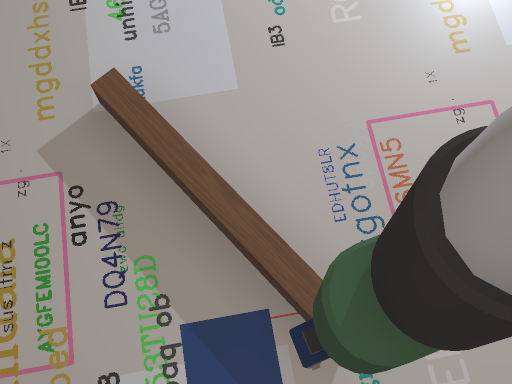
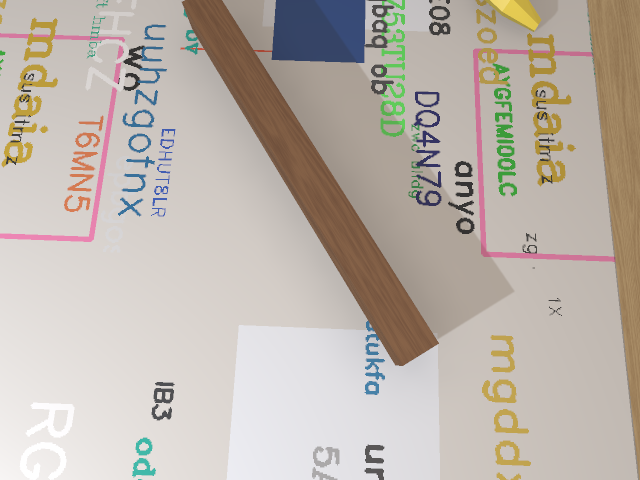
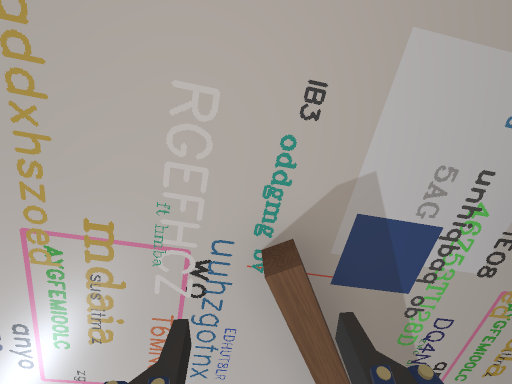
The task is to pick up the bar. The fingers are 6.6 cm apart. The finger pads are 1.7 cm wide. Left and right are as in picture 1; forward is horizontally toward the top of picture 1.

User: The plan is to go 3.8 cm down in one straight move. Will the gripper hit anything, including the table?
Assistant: No
